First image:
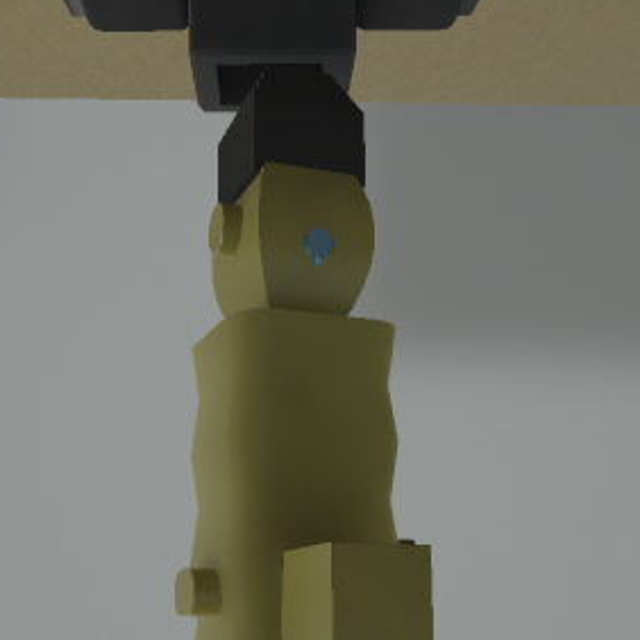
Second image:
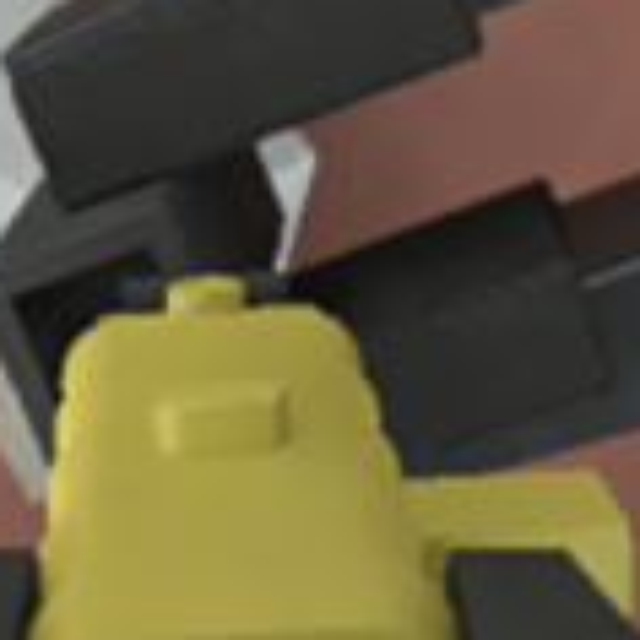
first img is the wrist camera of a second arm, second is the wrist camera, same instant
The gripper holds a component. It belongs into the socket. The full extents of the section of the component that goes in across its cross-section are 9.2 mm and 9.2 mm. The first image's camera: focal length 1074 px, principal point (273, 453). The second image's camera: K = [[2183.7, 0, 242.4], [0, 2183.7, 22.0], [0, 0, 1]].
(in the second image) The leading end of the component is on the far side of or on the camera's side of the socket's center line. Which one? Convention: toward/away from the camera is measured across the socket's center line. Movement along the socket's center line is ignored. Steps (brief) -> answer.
The second image: tip at (204, 335), socket at (108, 340)
The first image: tip at (288, 84), socket at (272, 85)
Let g be the gap along the axis, d the offset away from the second image's camera, and s the offset to the right in the second image
s ≈ 5.4 mm
In the second image it looks -2.5 mm out along the axis: 0.33 g + 0.94 d - 0.06 s = -2.5
In the first image it looks -0.1 mm out along the axis: 0.93 g + 0.25 d - 0.27 s = -0.1
Solving: g = 2.3 mm, d = -3.1 mm
So: Camera's side

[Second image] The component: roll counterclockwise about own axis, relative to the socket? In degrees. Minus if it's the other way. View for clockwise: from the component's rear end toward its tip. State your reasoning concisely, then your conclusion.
Across its tip, its midline runs from (160, 337) to (248, 333)
Matched to the socket, that would run from (164, 352) to (245, 318)
So it's rolled about 20° clockwise
So: -20

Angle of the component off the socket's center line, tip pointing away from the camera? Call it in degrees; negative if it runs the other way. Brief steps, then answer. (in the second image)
Tip at (204, 335)
30 mm back along its center line: (221, 500)
If it were straight, that would be at (146, 531)
The difference has a component of 52.8 px towards the camera
At about 20.44 px/mm, that's 52.8 / 20.44 = 2.6 mm
Its rear end leans asin(2.6 / 30) = 5° that way, so its tip points away from the camera
So: 5

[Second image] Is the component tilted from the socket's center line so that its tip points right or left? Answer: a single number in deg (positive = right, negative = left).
-5
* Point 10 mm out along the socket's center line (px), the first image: (273, 198)
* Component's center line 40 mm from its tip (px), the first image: (291, 575)
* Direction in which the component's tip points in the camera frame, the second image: [-0.04, -0.11, 0.99]
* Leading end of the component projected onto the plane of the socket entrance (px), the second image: (208, 324)
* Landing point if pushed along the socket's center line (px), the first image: (288, 57)

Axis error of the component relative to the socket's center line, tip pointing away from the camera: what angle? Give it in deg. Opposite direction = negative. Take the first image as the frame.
7
